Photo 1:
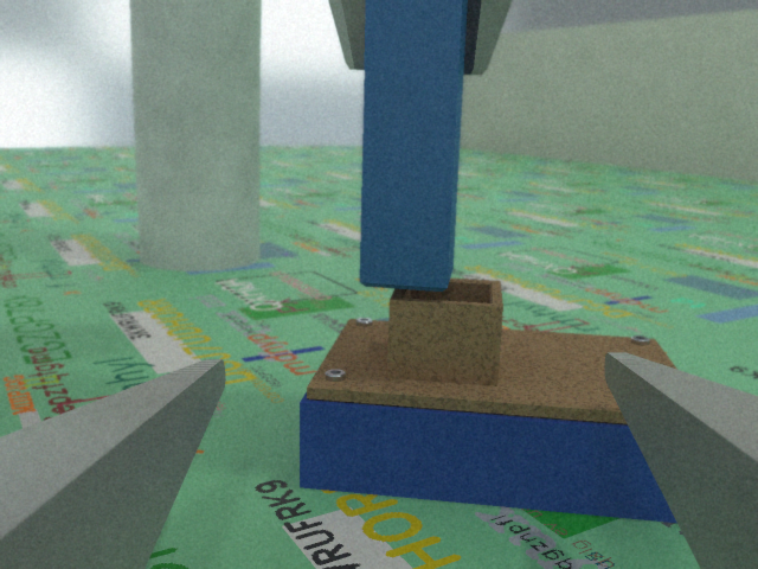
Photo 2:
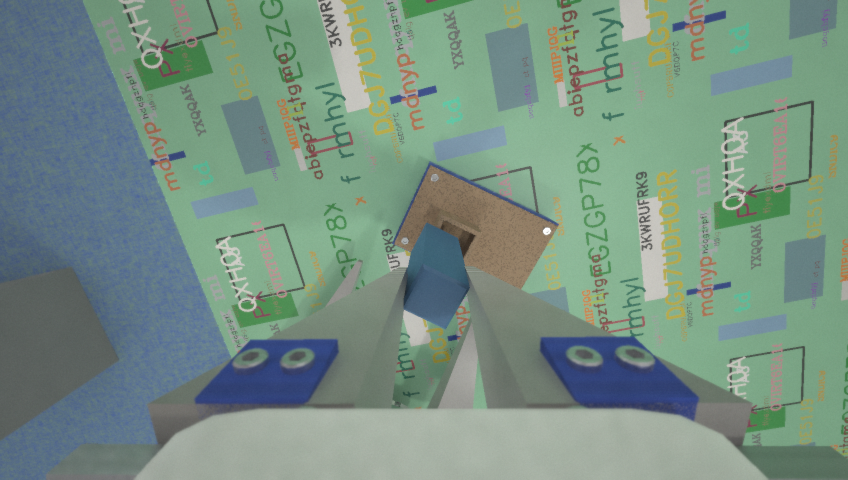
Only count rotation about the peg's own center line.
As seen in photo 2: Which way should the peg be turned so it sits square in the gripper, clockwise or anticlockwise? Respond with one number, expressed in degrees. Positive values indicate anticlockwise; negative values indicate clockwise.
28.4
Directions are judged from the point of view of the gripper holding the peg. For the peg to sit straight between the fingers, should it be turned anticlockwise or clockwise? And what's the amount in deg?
28.4° anticlockwise
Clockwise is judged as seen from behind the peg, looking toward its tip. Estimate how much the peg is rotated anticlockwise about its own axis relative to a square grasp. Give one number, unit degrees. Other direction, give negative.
-28.4
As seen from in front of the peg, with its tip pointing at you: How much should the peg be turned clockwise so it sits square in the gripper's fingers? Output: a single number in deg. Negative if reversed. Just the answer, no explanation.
28.4
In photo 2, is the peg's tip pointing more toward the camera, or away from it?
away
